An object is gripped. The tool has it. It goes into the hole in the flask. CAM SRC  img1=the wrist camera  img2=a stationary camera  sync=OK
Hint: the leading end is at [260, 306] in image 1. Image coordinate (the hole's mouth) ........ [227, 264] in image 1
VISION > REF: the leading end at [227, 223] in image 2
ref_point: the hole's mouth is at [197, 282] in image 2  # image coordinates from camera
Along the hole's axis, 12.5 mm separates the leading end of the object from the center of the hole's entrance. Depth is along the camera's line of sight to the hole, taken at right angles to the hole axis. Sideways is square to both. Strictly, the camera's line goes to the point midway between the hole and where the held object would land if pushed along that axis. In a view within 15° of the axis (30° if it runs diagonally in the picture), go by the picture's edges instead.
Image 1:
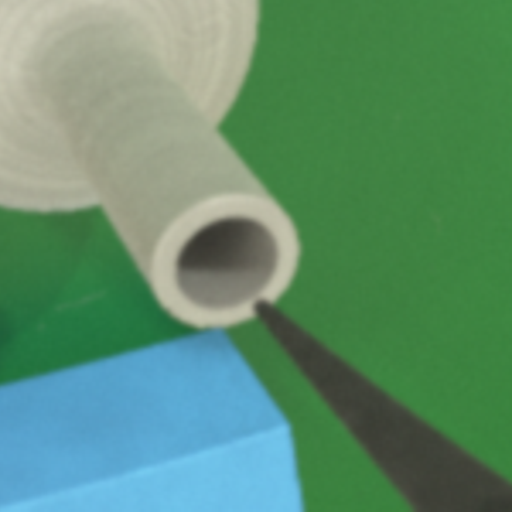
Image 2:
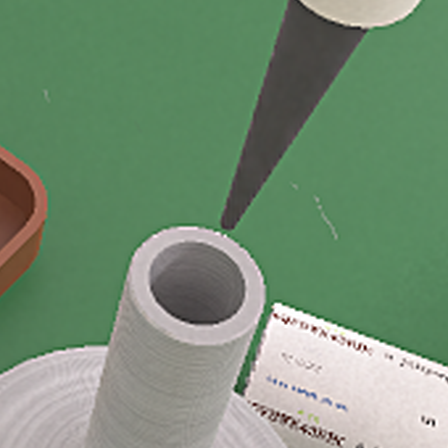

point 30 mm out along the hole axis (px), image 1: [334, 406]
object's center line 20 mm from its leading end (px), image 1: [351, 396]
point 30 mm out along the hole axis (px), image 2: [239, 149]
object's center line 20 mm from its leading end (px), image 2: [267, 140]
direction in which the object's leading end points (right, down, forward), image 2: [-0.09, 0.61, 0.79]
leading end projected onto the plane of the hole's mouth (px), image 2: [210, 276]
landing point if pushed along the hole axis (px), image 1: [220, 251]
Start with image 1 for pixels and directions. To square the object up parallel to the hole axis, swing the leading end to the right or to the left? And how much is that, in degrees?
right, 5.1 degrees
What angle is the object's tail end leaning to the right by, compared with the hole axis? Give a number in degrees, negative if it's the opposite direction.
5.1
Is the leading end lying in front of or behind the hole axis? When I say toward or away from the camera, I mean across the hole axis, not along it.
in front
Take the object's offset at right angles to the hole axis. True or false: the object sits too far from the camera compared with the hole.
False
